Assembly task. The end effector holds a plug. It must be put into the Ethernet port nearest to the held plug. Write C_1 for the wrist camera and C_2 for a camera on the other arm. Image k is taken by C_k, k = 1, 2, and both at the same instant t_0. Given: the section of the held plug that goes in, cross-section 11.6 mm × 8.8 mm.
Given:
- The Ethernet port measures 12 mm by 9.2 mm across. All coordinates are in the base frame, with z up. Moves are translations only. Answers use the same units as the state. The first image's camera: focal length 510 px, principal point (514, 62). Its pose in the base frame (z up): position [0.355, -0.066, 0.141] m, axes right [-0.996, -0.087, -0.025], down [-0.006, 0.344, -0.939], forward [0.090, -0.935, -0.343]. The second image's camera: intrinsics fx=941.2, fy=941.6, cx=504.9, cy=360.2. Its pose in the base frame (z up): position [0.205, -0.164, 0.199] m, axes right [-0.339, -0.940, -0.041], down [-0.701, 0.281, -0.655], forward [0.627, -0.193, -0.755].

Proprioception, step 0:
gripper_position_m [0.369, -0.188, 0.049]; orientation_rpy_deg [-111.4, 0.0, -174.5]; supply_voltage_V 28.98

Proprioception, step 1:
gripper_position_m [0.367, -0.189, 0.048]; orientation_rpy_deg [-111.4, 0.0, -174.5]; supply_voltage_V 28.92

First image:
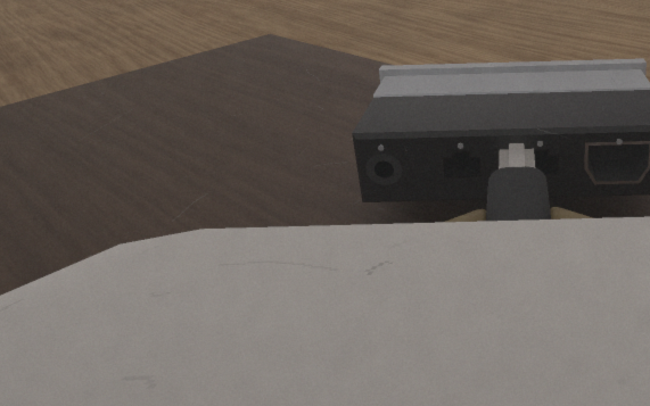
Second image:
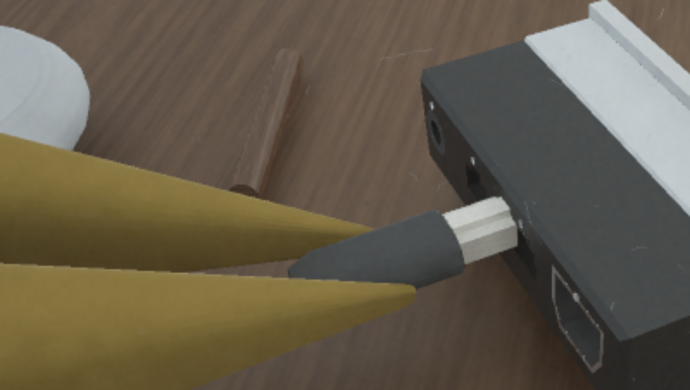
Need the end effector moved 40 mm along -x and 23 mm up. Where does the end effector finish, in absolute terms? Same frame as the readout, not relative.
[0.327, -0.189, 0.071]

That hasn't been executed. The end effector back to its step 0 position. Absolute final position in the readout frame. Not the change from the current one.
[0.369, -0.188, 0.049]
